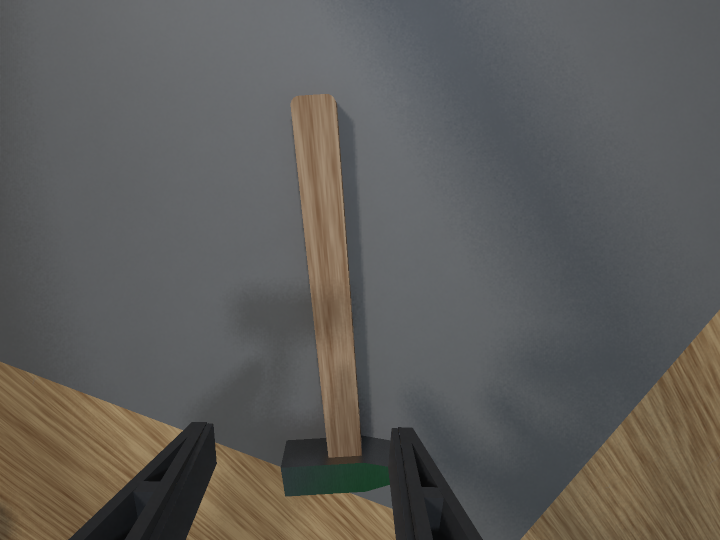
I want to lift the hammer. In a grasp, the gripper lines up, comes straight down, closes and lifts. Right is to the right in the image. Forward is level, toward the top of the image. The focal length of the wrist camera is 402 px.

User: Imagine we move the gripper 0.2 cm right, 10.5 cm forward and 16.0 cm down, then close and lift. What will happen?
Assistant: A finger catches its edge, and pushes it aside.

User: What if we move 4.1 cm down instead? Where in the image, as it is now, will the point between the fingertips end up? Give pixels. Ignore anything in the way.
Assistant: [316, 363]

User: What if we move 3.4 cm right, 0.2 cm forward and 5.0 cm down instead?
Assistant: [405, 346]
